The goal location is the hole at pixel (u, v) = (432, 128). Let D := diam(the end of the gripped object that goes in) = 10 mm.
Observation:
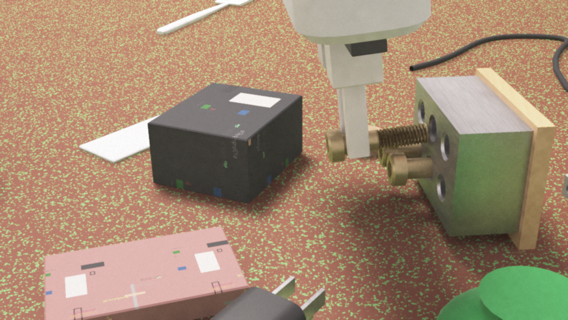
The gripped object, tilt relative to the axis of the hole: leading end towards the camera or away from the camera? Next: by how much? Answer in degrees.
towards, 2°

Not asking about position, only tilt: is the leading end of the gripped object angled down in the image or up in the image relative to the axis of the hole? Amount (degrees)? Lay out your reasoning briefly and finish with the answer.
Leading end at (426, 132)
30 mm back along its center line: (363, 141)
If it were straight, that would be at (363, 135)
The difference has a component of 6.2 px down in the image
At about 2.14 px/mm, that's 6.2 / 2.14 = 2.9 mm
Its tail end leans asin(2.9 / 30) = 6° that way, so its leading end points up in the image
So: up, 6°

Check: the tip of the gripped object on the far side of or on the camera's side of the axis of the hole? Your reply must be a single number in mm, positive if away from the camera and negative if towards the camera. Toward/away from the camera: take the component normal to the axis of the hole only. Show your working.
Leading end at (426, 132), hole at (432, 128)
Gap along the axis ≈ 0.6 mm
Pushed straight in, it lands at (427, 132)
Its miss has a component of 5.2 px away from the camera
Scale that way ≈ 0.59 px/mm
Offset = 5.2 / 0.59 = 8.8 mm
So: +8.8
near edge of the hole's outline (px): (435, 128)
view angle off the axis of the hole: 74°
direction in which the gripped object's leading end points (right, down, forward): [0.99, -0.14, 0.03]
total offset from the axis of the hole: 8.9 mm
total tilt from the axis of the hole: 6°
